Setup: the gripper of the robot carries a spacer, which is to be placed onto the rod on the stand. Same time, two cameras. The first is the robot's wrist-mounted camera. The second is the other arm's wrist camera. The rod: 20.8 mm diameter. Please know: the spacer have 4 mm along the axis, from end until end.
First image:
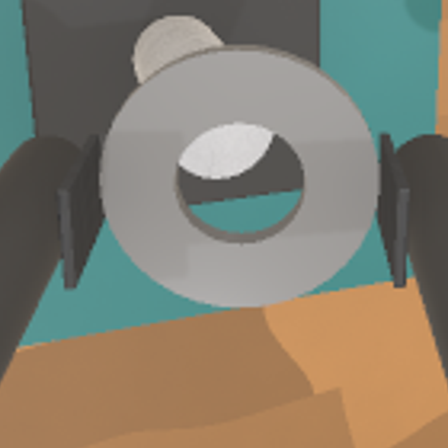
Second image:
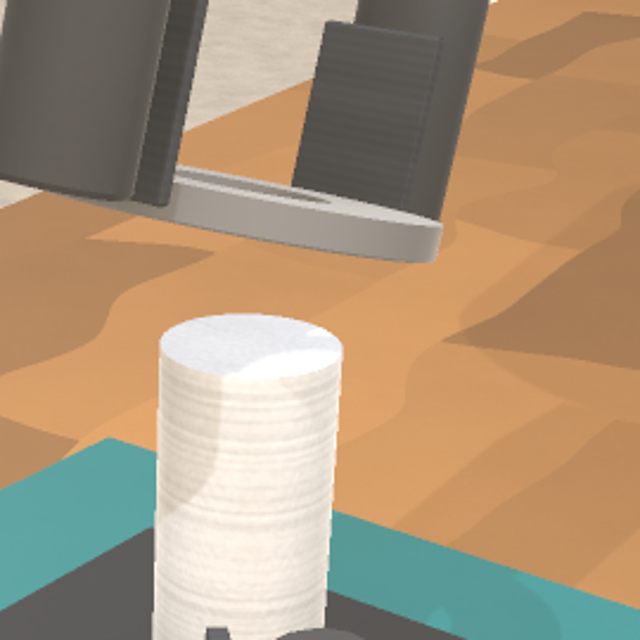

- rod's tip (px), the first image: [221, 127]
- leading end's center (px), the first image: [241, 175]
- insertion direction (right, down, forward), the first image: [-0.29, -0.28, 0.92]
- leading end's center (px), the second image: [227, 219]
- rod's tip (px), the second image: [250, 344]
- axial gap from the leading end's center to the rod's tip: 1.41 cm
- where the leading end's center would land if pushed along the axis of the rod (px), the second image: [223, 337]
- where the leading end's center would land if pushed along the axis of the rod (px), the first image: [222, 145]
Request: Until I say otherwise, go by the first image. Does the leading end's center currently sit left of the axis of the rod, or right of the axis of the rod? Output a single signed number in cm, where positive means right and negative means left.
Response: 0.02
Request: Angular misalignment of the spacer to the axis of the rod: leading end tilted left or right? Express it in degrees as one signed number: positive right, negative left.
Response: 16
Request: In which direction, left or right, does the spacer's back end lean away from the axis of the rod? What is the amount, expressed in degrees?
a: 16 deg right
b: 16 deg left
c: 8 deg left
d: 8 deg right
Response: b
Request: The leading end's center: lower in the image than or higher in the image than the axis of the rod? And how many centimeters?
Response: lower, 0.37 cm
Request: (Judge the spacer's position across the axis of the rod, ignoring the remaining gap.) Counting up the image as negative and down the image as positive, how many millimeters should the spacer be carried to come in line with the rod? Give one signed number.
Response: -3.7 mm
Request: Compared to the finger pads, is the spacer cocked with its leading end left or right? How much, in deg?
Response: Unclear from this view: somewhere between 8 deg left and 24 deg right. A closer look or another angle would help.
